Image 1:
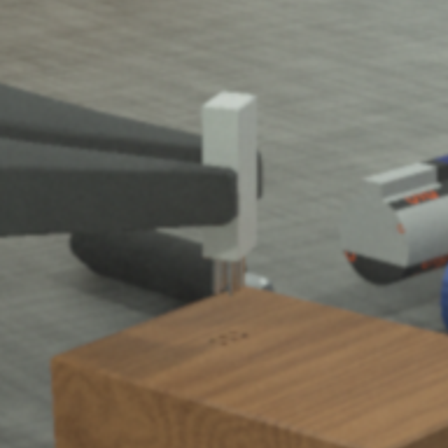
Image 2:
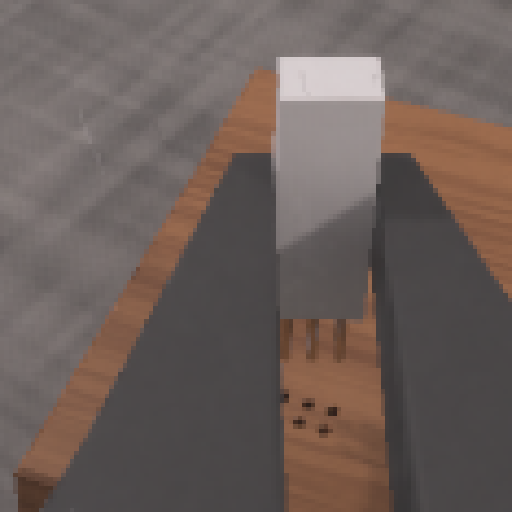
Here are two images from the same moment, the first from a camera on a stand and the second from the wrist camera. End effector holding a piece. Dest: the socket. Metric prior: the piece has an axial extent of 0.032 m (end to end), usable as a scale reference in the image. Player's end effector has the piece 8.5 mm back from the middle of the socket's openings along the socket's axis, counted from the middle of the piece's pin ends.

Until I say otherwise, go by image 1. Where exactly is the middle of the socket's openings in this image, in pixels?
x=228, y=337

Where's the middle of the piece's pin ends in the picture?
x=229, y=289

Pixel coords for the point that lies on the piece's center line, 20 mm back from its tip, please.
x=229, y=172

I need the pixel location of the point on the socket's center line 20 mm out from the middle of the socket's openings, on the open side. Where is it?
x=223, y=220

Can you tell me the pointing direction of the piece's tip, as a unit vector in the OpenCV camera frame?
[0.03, 0.98, 0.21]

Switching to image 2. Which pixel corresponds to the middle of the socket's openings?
x=303, y=412

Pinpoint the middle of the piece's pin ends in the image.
x=311, y=348

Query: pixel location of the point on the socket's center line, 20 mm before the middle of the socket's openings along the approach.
x=310, y=268

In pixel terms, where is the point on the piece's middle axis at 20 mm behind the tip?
x=323, y=187

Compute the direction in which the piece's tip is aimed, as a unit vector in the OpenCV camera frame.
[0.01, 0.76, 0.65]

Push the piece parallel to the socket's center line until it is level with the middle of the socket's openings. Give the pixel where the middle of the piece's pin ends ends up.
x=308, y=406

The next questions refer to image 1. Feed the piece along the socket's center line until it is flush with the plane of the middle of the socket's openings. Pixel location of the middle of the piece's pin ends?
x=231, y=339

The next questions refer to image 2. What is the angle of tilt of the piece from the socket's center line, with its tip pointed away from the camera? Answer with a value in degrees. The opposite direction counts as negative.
-3

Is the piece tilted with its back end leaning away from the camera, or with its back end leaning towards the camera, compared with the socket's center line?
Away

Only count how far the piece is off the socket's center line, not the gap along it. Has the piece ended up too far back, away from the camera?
Yes

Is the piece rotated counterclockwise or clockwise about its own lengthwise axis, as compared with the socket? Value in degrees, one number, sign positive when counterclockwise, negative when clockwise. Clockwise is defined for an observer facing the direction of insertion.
21

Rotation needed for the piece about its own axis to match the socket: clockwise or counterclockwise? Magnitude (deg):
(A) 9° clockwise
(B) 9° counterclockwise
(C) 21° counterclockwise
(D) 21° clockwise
D

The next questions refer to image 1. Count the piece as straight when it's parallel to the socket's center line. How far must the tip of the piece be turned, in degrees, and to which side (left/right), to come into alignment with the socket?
2 degrees, right

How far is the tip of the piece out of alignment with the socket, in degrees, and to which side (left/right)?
2 degrees, left
